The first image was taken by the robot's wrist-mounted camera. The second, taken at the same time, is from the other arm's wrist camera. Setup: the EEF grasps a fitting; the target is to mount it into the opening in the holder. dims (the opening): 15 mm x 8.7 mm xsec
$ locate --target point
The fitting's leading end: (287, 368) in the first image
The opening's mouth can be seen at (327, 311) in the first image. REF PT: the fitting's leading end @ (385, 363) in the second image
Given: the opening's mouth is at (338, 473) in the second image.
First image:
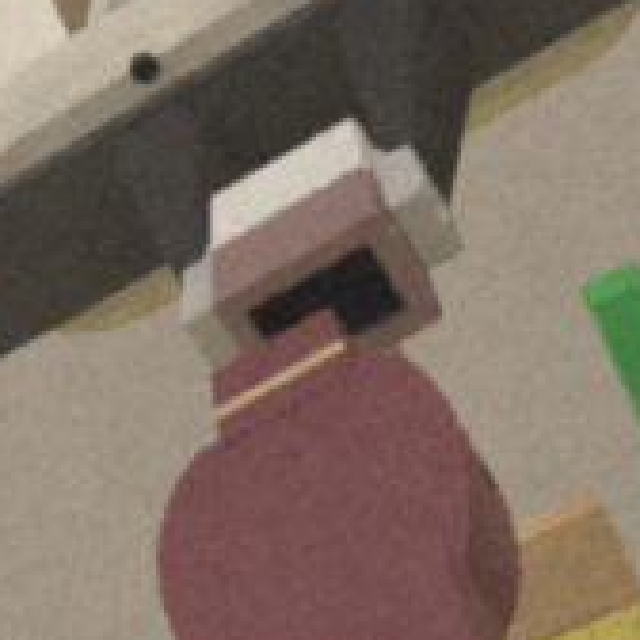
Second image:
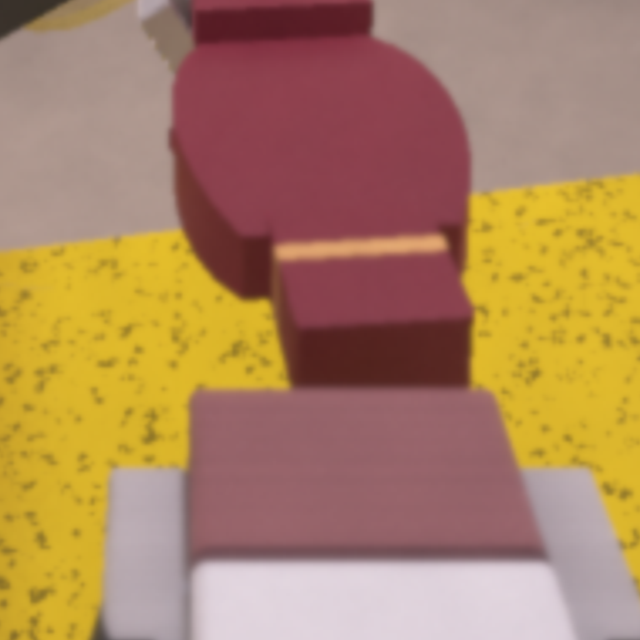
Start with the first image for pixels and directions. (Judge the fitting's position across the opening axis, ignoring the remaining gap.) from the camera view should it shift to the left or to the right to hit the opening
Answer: to the right
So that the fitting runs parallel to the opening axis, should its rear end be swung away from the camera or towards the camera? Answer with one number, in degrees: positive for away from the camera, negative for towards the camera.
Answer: +2
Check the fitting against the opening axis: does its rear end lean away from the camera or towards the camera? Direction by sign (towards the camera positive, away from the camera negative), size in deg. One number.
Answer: +2
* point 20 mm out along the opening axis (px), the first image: (340, 394)
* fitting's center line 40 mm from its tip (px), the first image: (340, 571)
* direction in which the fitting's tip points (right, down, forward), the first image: [-0.05, -0.28, 0.96]
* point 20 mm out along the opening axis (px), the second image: (312, 308)
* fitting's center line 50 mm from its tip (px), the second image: (290, 82)
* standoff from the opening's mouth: 11 mm
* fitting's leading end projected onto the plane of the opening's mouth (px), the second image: (407, 459)
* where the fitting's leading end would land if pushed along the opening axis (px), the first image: (283, 324)
